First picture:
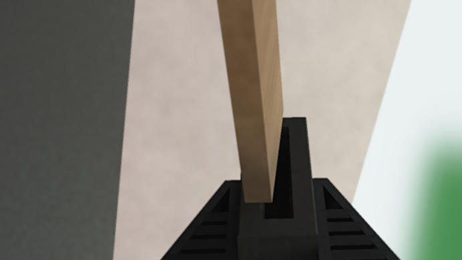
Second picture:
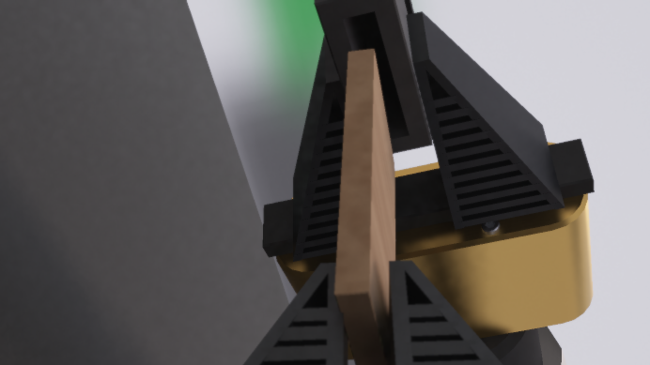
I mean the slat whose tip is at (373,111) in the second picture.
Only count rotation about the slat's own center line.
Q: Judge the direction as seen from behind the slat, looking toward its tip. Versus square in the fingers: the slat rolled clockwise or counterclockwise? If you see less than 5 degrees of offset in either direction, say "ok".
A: counterclockwise
